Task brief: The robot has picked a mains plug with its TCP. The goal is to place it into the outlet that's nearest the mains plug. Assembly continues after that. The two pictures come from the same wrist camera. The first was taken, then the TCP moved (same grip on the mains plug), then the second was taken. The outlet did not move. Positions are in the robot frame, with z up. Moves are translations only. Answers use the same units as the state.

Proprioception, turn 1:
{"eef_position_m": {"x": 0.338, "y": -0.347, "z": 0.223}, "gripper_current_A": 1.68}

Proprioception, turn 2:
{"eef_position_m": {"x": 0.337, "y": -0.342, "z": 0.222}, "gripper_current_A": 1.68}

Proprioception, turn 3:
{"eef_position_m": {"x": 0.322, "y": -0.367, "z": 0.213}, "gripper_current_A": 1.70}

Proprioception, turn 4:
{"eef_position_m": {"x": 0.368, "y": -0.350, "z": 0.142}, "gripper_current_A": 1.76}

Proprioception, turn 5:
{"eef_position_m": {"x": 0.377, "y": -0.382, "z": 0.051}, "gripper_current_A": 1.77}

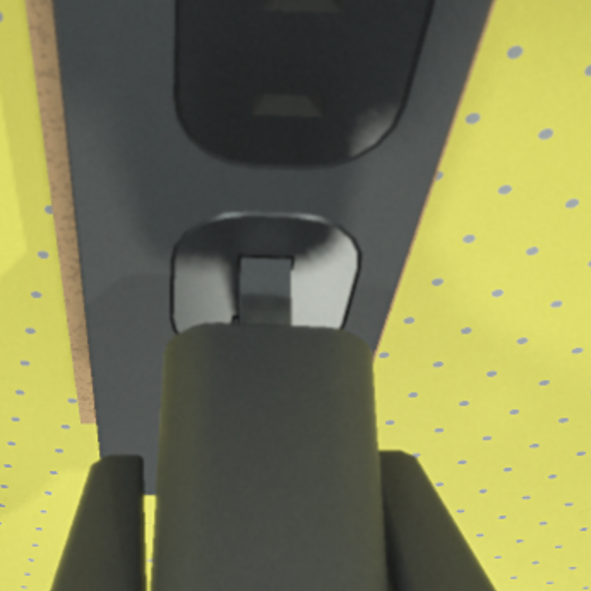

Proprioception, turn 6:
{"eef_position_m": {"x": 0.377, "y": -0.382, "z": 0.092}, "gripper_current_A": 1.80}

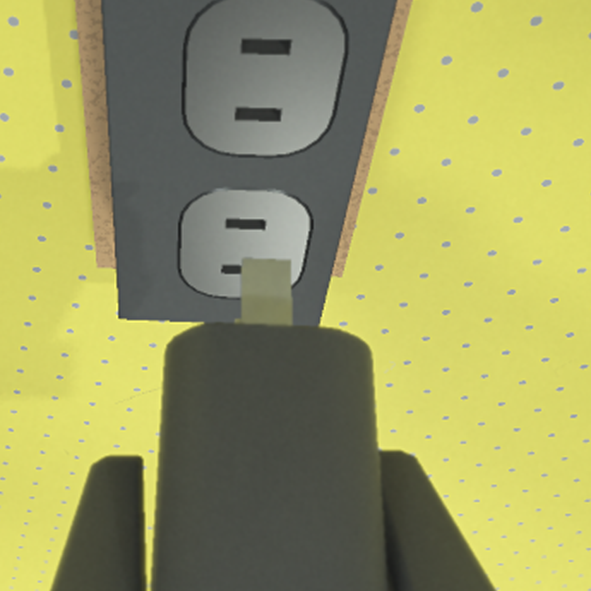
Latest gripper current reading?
1.80 A
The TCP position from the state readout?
{"x": 0.377, "y": -0.382, "z": 0.092}
